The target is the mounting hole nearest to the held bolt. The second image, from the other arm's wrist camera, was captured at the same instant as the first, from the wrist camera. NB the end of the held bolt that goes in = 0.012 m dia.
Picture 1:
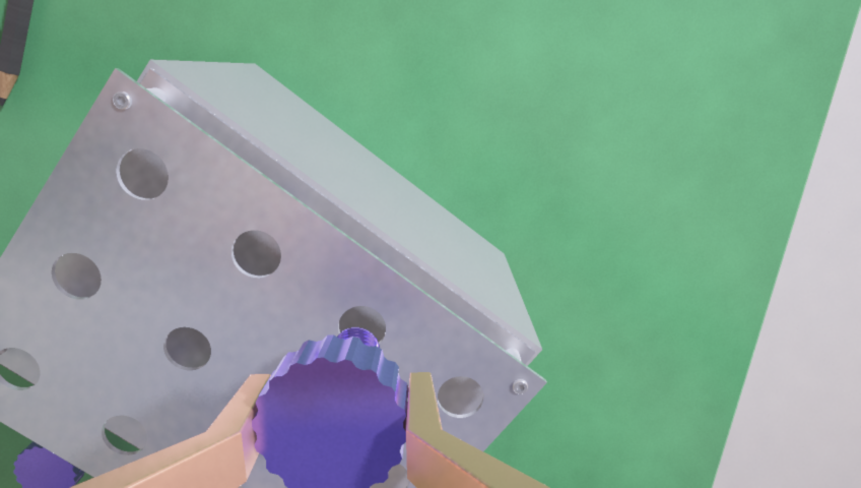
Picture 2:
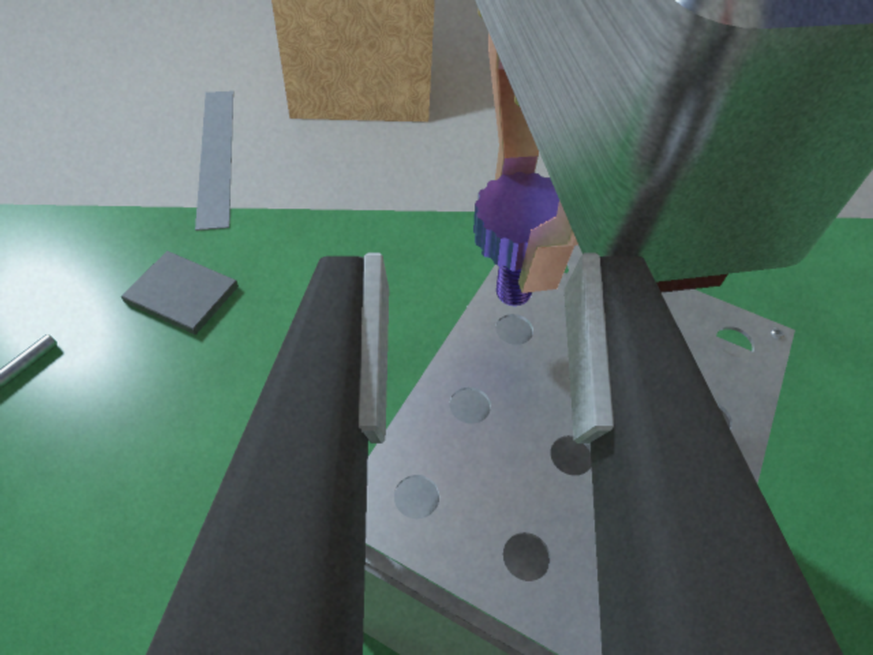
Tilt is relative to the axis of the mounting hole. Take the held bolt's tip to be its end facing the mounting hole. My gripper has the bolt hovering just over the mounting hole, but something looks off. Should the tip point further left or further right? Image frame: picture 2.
Further left.
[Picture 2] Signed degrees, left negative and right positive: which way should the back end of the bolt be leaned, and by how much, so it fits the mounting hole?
+3°
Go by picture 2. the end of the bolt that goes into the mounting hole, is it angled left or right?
right
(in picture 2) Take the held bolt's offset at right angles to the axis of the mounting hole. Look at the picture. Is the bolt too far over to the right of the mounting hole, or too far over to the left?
left
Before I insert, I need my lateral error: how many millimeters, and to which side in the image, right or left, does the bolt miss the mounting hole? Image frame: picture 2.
3.2 mm, left
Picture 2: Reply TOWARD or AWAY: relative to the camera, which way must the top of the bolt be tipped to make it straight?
AWAY
